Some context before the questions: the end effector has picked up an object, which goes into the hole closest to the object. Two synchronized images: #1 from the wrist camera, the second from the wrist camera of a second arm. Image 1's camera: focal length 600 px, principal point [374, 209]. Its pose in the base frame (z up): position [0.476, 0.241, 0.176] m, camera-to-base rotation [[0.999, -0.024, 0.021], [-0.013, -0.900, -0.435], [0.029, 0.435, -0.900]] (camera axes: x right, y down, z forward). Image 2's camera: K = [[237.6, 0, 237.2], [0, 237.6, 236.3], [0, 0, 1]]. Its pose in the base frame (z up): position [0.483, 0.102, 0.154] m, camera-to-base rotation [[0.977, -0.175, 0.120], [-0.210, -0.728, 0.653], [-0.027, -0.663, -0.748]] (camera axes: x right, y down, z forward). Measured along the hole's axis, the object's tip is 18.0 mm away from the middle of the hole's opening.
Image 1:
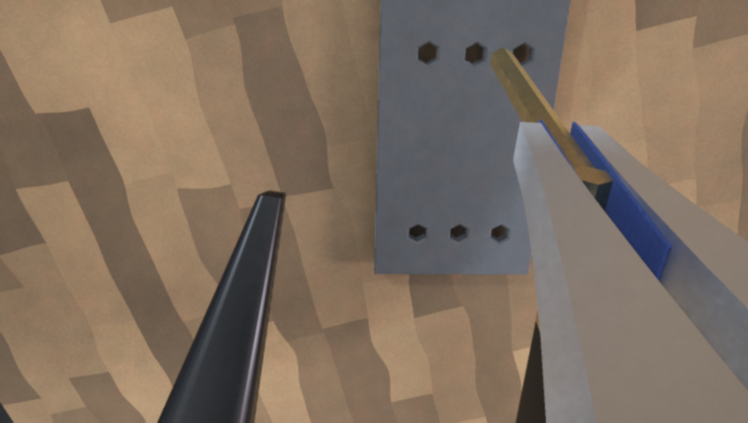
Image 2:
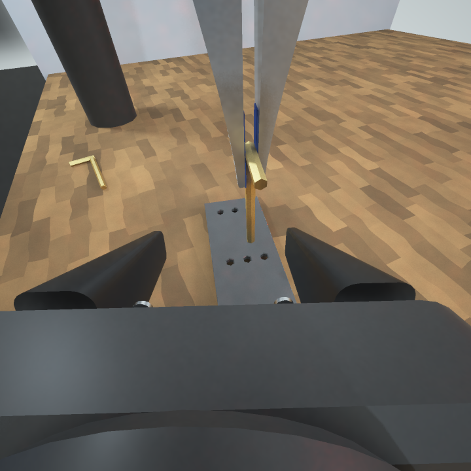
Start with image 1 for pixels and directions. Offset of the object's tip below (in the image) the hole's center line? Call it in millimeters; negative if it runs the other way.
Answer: -3
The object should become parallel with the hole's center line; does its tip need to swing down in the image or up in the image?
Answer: down
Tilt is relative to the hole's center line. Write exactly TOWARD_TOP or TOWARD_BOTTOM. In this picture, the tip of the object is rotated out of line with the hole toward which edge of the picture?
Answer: TOWARD_TOP
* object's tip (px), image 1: [501, 58]
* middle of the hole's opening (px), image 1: [475, 54]
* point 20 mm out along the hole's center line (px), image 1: [489, 71]
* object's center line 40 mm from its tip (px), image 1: [537, 115]
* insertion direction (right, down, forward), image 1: [-0.03, -0.43, 0.90]
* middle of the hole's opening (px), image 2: [247, 259]
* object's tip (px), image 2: [250, 240]
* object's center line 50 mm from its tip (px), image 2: [250, 186]
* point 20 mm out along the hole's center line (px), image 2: [247, 242]
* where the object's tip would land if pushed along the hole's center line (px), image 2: [250, 255]
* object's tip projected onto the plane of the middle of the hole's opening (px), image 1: [486, 45]
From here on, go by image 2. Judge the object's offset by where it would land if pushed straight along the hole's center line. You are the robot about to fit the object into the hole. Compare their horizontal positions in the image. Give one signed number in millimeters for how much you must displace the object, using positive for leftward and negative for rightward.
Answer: +2 mm
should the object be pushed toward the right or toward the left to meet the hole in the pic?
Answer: toward the left
